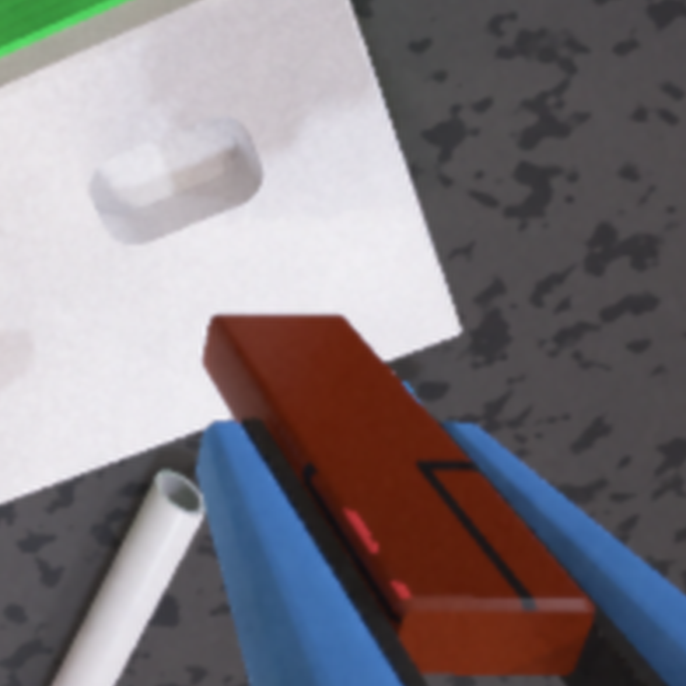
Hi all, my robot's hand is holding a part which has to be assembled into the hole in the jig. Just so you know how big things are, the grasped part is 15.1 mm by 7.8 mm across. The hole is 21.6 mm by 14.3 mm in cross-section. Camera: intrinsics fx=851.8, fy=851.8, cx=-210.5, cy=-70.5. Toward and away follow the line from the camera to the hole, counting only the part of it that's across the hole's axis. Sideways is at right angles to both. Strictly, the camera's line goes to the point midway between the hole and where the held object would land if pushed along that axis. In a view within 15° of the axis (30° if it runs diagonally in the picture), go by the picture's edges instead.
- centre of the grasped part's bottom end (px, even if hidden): [271, 339]
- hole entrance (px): [176, 182]
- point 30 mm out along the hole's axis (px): [310, 360]
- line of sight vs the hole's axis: 40 degrees
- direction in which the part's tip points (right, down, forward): [0.00, -0.29, 0.96]
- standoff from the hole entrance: 20.1 mm
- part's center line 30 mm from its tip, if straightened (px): [483, 634]
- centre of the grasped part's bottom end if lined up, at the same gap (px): [256, 289]
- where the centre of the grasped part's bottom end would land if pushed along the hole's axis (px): [189, 225]
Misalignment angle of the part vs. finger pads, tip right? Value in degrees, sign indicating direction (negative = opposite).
0
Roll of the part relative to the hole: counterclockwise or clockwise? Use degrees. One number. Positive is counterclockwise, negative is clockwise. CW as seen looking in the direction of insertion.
-27
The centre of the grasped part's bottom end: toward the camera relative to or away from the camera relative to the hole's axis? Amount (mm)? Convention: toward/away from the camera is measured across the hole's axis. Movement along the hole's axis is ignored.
away, 6.7 mm
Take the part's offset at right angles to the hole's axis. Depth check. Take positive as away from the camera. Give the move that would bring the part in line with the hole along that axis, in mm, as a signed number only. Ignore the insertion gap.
-6.7
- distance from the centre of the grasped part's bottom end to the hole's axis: 6.9 mm
